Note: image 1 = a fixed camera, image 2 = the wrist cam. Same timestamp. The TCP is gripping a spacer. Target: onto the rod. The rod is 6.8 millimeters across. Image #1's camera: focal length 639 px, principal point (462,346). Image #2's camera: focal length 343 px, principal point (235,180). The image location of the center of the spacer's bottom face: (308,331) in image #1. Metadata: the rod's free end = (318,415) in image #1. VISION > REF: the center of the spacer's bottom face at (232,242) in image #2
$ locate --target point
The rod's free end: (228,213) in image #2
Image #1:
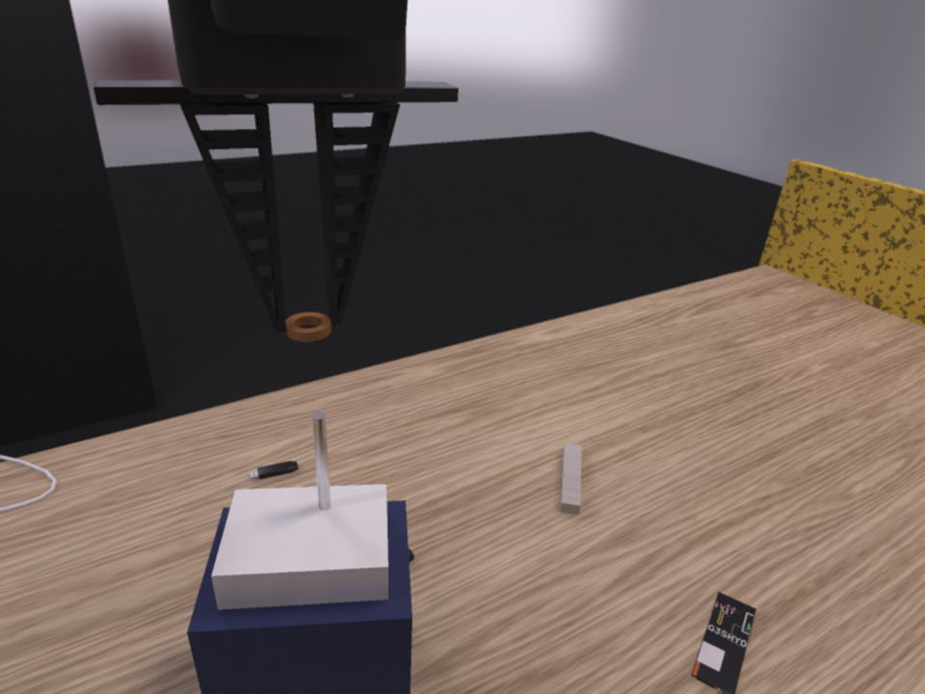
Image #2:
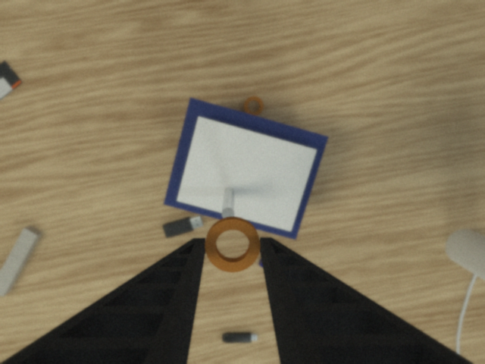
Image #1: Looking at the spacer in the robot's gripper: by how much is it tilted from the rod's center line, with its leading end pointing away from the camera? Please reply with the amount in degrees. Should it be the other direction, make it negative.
0.0
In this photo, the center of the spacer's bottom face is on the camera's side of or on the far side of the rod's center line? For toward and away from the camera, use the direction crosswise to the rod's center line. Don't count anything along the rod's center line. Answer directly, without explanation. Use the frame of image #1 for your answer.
Camera's side
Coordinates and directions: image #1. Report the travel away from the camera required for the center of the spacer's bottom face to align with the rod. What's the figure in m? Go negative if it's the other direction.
0.0020
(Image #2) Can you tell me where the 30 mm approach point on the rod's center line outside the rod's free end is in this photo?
(227,230)
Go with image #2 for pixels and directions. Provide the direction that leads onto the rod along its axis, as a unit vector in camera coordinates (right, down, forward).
[-0.01, -0.16, 0.99]
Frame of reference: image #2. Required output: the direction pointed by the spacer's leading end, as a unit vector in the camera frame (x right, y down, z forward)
[-0.01, -0.16, 0.99]
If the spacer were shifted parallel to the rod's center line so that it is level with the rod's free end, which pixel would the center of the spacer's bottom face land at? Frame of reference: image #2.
(232,210)
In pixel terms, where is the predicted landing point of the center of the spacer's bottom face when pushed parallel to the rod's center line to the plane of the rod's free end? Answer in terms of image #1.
(314,418)
